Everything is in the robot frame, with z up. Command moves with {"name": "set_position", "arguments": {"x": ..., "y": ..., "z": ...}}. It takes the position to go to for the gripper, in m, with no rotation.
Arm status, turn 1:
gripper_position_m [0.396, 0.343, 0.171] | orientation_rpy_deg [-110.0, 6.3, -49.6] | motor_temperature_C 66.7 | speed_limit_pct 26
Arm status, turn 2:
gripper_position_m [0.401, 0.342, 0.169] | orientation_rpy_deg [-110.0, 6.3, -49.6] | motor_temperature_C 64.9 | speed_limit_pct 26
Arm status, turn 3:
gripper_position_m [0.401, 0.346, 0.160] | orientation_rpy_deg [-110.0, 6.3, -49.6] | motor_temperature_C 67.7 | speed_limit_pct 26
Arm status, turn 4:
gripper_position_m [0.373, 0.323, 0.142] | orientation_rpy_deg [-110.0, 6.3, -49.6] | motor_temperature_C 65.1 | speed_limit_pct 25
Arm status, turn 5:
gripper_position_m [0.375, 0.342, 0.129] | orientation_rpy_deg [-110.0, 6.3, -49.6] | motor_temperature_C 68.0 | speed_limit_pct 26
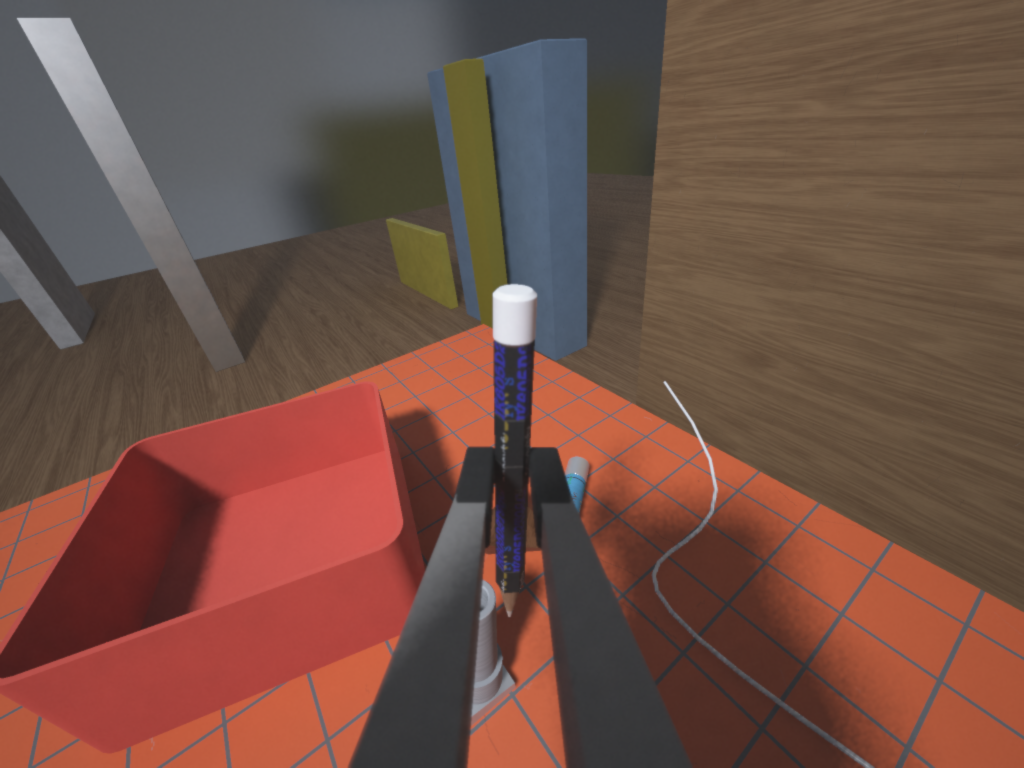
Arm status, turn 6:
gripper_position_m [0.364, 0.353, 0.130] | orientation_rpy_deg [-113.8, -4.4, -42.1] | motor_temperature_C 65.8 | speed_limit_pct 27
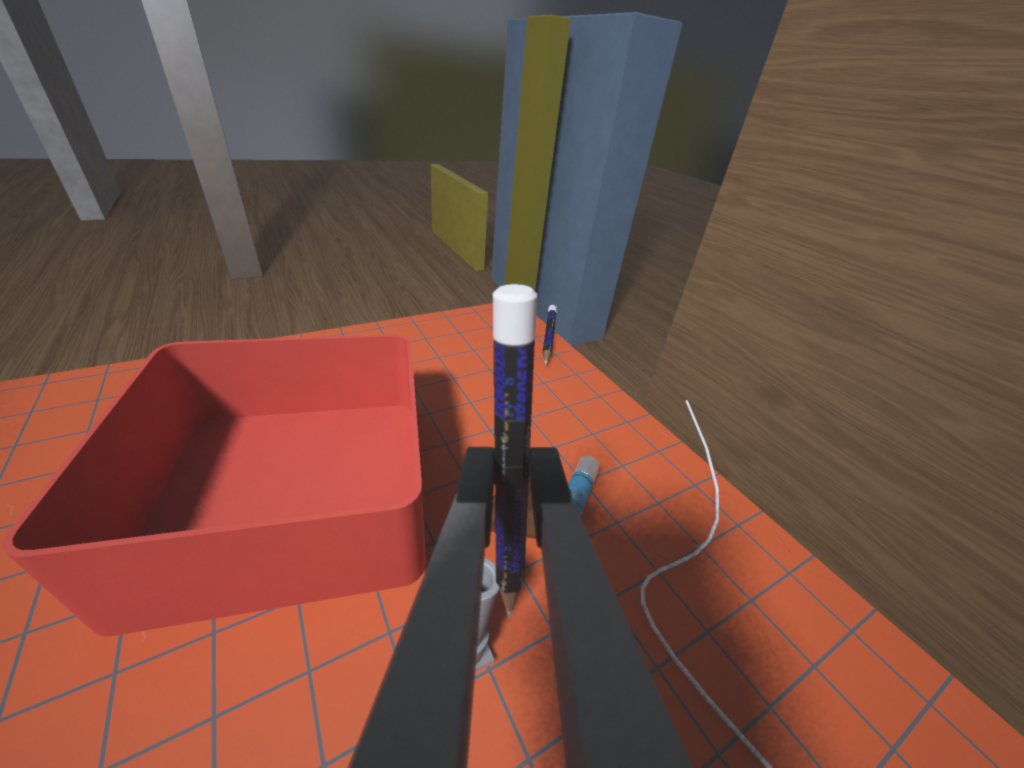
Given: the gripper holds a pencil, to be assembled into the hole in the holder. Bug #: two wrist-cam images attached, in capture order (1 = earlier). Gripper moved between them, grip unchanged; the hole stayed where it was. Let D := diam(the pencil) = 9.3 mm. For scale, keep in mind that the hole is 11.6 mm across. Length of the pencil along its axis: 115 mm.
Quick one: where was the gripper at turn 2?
[0.401, 0.342, 0.169]

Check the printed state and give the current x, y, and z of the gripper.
[0.364, 0.353, 0.130]

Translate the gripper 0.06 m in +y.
{"name": "set_position", "arguments": {"x": 0.364, "y": 0.413, "z": 0.130}}
